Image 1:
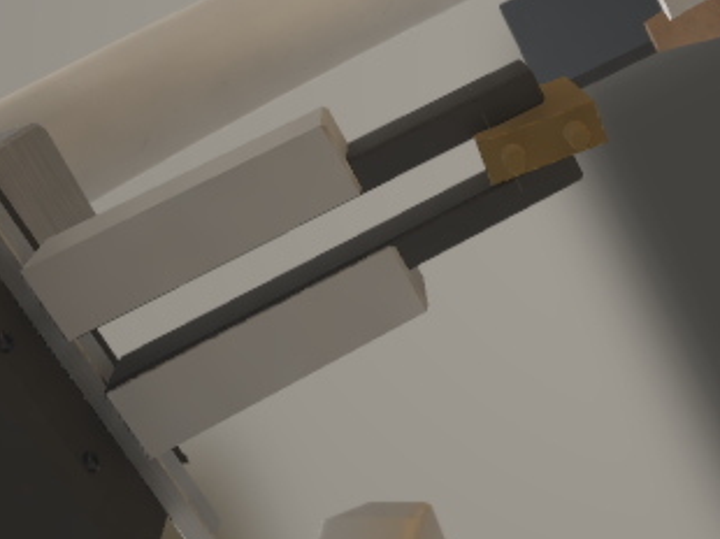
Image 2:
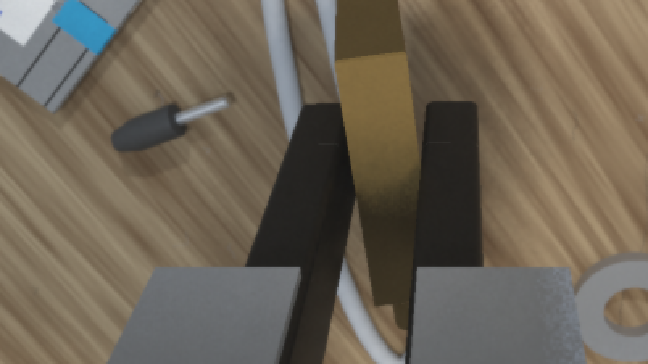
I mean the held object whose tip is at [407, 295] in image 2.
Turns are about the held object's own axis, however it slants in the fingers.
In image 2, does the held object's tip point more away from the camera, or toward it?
away

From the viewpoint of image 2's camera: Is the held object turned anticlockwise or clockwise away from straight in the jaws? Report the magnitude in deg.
anticlockwise, 7°

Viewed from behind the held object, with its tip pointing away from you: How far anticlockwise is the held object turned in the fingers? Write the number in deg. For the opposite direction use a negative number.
7

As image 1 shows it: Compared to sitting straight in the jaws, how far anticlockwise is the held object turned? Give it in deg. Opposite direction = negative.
-7

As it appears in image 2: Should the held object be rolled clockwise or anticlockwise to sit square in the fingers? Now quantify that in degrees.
clockwise, 7°
